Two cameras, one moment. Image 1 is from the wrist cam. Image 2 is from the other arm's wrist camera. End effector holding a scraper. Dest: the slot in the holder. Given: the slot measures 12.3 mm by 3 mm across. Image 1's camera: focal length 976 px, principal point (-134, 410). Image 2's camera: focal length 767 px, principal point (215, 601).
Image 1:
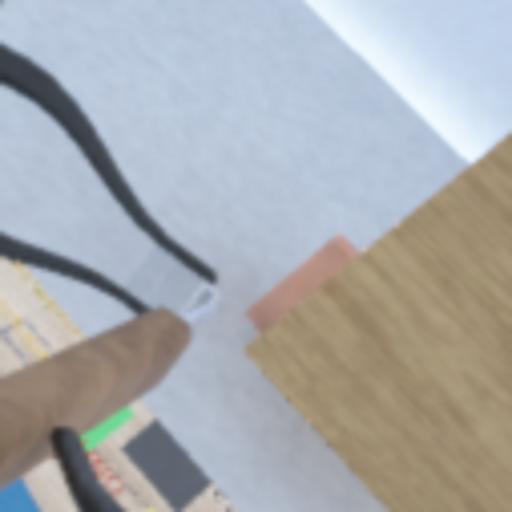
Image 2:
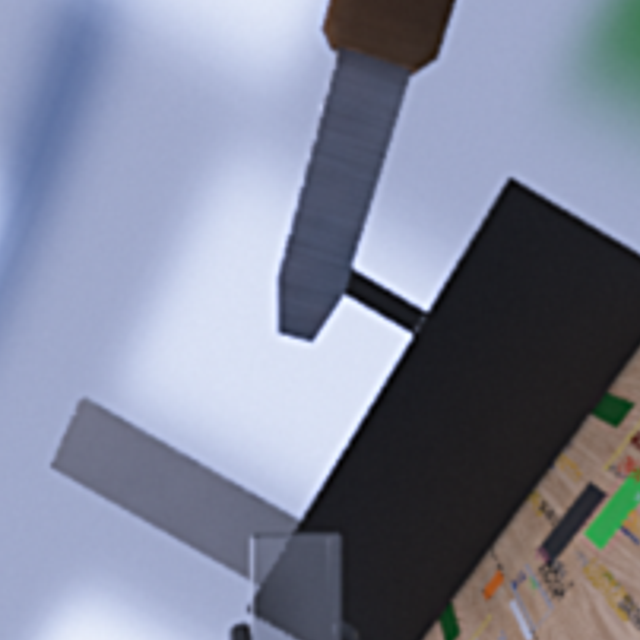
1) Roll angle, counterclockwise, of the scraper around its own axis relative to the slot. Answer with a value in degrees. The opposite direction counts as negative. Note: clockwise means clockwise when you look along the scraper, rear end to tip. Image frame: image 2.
6
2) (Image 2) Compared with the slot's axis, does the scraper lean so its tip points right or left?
Left
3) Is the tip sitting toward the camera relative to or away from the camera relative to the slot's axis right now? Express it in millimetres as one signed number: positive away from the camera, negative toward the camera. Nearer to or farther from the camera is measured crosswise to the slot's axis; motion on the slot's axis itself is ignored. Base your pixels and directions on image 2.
-8.3
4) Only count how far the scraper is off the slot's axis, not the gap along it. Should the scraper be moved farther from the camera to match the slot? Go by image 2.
Yes
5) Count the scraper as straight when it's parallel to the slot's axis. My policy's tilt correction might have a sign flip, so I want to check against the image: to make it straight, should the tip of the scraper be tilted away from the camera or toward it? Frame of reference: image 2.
The tip should be tilted toward the camera.
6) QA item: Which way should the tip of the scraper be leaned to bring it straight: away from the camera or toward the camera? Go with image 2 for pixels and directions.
The tip should be leaned 26° toward the camera.
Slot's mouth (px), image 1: (195, 309)
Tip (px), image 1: (207, 319)
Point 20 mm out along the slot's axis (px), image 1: (217, 328)
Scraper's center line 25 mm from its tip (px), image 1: (177, 336)
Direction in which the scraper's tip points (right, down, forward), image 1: [0.55, -0.22, 0.81]
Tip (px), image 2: (295, 338)
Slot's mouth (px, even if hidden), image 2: (294, 535)
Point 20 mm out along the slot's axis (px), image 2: (293, 423)
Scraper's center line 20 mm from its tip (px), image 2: (332, 208)
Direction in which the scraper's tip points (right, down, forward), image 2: [-0.25, 0.87, 0.42]
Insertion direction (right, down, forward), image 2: [0.00, 1.00, -0.04]
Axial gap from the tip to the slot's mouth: 32.1 mm
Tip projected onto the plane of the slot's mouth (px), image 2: (295, 529)
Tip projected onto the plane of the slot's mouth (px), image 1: (172, 290)
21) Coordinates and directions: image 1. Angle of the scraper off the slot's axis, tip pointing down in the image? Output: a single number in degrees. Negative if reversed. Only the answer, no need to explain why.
3
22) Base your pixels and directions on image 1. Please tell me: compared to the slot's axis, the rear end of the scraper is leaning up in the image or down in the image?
Up
